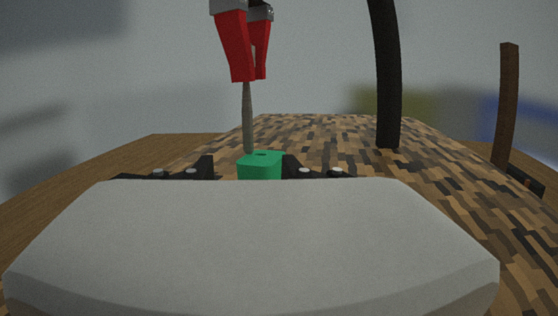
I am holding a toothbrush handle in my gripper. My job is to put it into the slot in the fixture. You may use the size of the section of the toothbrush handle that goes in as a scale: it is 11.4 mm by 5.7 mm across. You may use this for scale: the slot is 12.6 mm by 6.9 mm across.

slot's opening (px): [260, 154]
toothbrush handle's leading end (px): [248, 153]
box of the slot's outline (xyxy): [254, 153, 266, 155]
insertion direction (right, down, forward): [0.04, 0.95, 0.32]
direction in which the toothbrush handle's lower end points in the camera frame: [0.02, 0.97, 0.25]
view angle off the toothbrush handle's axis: 77°
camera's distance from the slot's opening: 23.2 cm
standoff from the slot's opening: 1 mm
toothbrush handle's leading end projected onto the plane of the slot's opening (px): [248, 154]
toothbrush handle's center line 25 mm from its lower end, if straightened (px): [246, 129]
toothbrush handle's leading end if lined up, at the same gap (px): [260, 153]
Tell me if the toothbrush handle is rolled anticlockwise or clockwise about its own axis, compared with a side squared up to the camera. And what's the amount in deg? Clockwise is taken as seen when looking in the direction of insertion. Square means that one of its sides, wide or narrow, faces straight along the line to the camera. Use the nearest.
Hard to tell from this view: probably between 50° clockwise and 9° clockwise. I'd look again from closer, or from another side.
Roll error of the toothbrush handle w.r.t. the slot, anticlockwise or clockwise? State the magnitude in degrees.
Can't tell exactly from this view: somewhere between 31° clockwise and 10° anticlockwise. I'd look again from closer, or from another side.
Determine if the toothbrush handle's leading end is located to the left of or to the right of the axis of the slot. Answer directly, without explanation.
left
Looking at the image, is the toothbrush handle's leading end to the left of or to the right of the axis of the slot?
left
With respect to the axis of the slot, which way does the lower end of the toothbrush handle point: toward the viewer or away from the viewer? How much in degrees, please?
toward, 4°
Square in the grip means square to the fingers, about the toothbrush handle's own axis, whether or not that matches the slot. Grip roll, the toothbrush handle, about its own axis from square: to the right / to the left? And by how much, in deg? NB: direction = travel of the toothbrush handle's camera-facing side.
Can't tell exactly from this view: somewhere between 14° left and 27° right. I'd look again from closer, or from another side.
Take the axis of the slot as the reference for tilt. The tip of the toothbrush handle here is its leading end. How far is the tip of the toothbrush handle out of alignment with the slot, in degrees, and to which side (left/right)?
2 degrees, left
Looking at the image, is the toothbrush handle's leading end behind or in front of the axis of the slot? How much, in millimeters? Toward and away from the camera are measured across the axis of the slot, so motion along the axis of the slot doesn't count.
Hard to tell from this view: somewhere between 8 mm in front and 6 mm behind. A closer look or another angle would help.
